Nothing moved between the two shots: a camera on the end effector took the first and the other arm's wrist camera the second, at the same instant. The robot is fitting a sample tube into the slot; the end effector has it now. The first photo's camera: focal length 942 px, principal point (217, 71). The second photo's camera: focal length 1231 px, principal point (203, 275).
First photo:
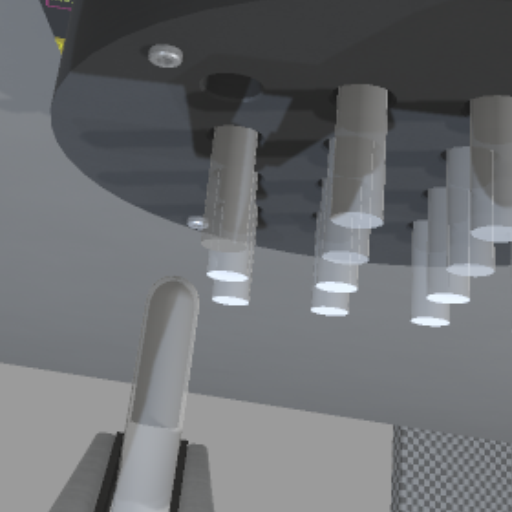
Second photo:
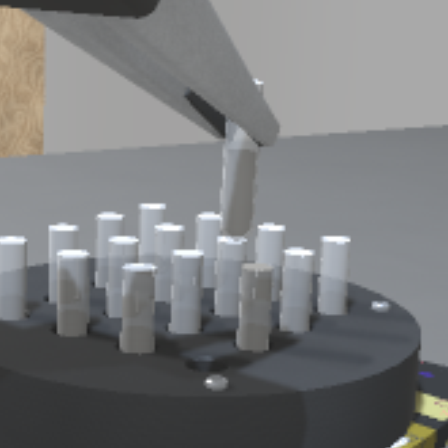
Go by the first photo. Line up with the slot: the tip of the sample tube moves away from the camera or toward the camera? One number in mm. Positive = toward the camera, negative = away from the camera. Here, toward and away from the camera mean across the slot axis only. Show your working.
The first photo: tip at (176, 277), slot at (232, 88)
The second photo: tip at (235, 240), slot at (207, 364)
Let g be the gap along the axis, d the offset away from the first photo's camera, and s the offset to the right in the first photo
s ≈ -5.5 mm
In the first photo it looks 31.8 mm out along the axis: 0.91 g + 0.42 d + 0.01 s = 31.8
In the second photo it looks 5.9 mm across the axis (right is positive): 0.62 d - 0.78 s = 5.9
Solving: g = 33.8 mm, d = 2.6 mm
Final answer: 2.6
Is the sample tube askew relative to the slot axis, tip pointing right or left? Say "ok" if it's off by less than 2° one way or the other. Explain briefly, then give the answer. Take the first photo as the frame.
Tip at (176, 277)
30 mm back along its center line: (146, 474)
If it were straight, that would be at (150, 474)
The difference has a component of 3.6 px left
At about 6.68 px/mm, that's 3.6 / 6.68 = 0.5 mm
Its rear end leans asin(0.5 / 30) = 1° that way, so its tip points right
Final answer: ok
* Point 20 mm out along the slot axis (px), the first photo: (219, 195)
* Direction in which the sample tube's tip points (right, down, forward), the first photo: [0.13, -0.89, 0.44]
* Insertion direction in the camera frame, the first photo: [0.11, -0.89, 0.44]
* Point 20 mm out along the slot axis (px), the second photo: (210, 291)
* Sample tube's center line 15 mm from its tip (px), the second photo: (239, 182)
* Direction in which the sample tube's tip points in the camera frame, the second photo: [-0.06, 0.96, 0.27]
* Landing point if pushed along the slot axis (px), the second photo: (229, 367)
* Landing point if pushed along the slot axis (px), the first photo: (201, 90)
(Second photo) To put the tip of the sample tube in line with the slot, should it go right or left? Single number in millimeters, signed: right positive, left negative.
-5.9
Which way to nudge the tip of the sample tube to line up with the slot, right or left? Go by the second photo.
Left
